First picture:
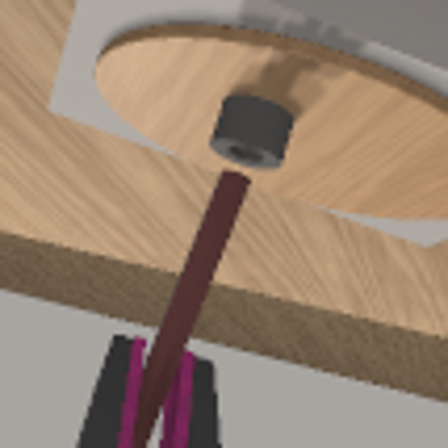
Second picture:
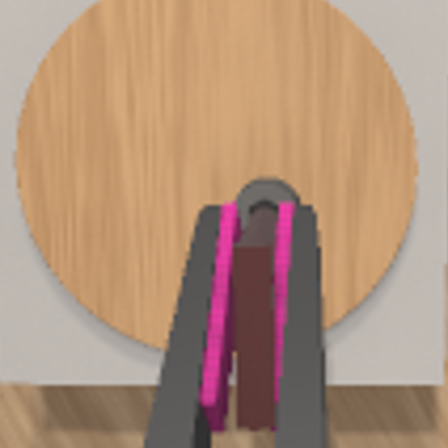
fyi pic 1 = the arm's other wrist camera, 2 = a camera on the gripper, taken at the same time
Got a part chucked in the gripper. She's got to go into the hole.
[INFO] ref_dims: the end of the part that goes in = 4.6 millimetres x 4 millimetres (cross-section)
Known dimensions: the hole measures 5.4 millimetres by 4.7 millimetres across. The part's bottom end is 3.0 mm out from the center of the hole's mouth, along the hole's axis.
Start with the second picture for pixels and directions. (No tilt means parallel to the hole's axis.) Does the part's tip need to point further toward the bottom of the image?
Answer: No
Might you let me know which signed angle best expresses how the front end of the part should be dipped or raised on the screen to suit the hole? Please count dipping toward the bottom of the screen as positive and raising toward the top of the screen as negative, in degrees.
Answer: -5°
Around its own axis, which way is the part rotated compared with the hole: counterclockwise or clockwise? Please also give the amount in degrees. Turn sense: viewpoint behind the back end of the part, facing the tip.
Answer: Can't tell exactly from this view: somewhere between 18° clockwise and 15° counterclockwise. A closer look or another angle would help.
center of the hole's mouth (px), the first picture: (245, 155)
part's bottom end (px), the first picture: (236, 174)
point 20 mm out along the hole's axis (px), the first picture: (201, 297)
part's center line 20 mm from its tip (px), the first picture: (181, 315)
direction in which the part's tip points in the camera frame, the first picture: [0.36, -0.92, 0.14]
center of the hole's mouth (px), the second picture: (264, 217)
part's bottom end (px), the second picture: (265, 221)
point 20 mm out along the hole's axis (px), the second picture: (250, 246)
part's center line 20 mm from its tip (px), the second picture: (261, 237)
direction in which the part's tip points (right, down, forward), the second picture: [-0.10, -0.09, 0.99]
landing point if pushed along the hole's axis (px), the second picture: (266, 217)
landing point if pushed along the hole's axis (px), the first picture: (243, 154)
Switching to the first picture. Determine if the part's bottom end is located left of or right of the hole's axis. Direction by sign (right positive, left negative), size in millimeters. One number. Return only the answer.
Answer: -0.3
